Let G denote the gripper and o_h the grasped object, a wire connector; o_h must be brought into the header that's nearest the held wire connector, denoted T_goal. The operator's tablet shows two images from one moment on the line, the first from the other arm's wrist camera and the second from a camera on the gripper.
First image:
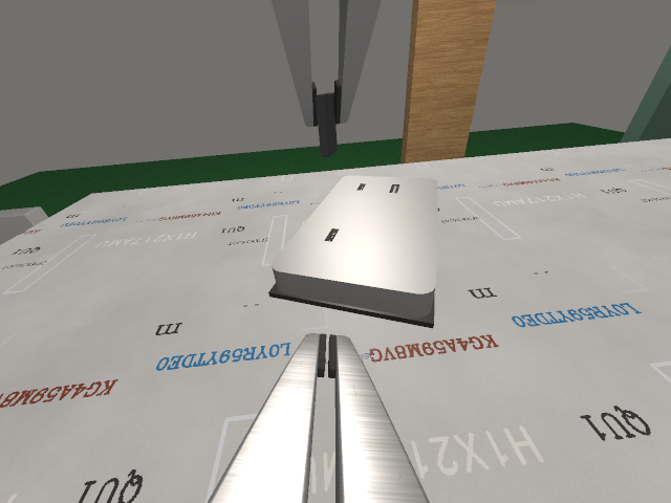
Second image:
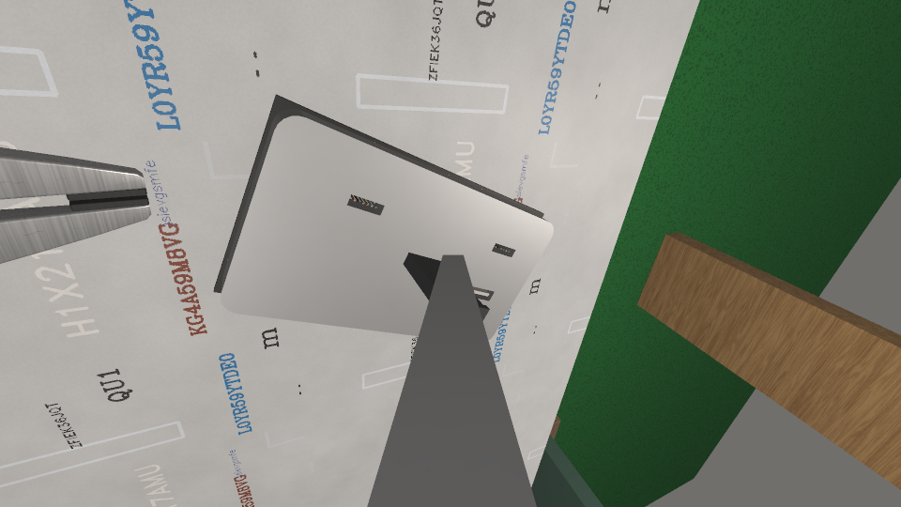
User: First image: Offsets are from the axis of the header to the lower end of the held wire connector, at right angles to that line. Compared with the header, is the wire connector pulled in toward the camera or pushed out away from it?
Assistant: Pushed out
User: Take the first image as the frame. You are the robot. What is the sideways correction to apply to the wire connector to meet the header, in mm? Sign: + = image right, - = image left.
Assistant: -2.5 mm
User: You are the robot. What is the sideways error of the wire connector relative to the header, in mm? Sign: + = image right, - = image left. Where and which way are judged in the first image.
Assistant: +2.5 mm
